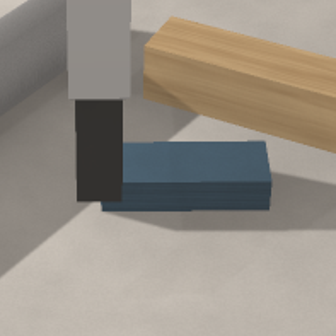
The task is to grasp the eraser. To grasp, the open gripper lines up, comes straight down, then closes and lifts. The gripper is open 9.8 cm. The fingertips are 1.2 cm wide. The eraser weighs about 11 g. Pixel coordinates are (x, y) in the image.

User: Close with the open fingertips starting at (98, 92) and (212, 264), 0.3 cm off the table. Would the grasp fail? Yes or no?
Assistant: No
